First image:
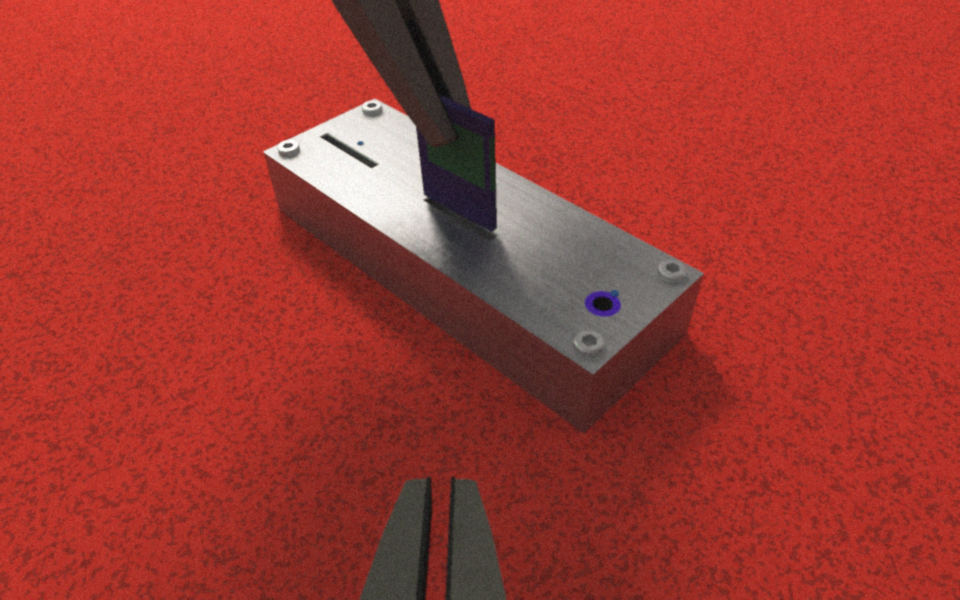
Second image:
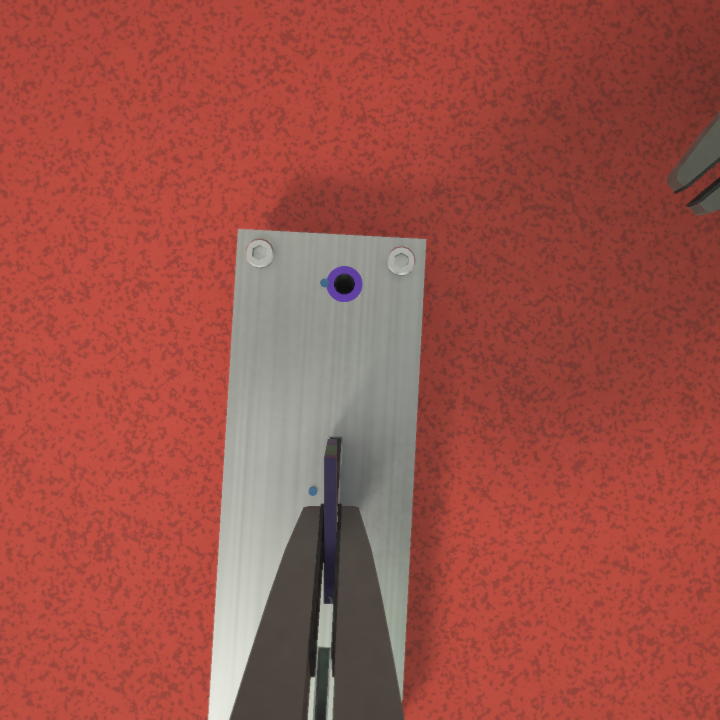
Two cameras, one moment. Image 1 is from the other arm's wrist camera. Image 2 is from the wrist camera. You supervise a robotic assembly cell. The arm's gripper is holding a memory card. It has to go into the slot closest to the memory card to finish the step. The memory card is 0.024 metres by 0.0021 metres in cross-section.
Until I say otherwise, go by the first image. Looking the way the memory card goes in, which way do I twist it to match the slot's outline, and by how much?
Clockwise, 3°

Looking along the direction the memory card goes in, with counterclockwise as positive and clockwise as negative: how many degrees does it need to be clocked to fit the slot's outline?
-3°

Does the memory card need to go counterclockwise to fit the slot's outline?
No

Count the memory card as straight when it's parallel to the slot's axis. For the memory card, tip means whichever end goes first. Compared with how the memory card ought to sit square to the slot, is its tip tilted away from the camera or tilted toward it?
Away from the camera

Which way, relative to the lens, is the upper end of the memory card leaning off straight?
Toward the lens
